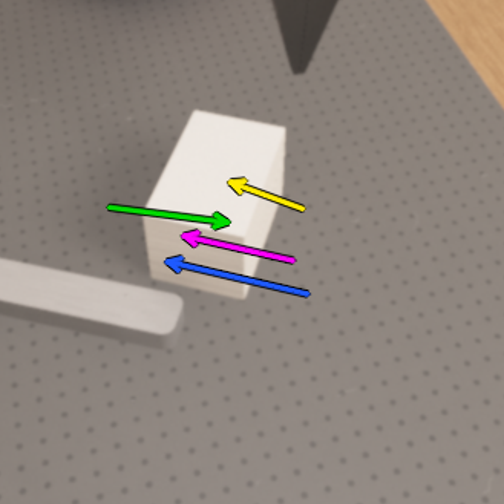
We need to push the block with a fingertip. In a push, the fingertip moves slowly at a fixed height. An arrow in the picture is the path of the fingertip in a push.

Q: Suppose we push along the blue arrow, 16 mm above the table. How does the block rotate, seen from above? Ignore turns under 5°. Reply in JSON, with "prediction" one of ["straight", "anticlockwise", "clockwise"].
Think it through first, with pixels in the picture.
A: The push goes from [307, 294] to [167, 261].
In the picture, it goes mostly left.
The center of mass is at [218, 202]. Projected to the push's height, it's at [219, 213].
The push's line passes below the center of mass.
Pushing left, below the center of mass, turns it clockwise.
Answer: {"prediction": "clockwise"}
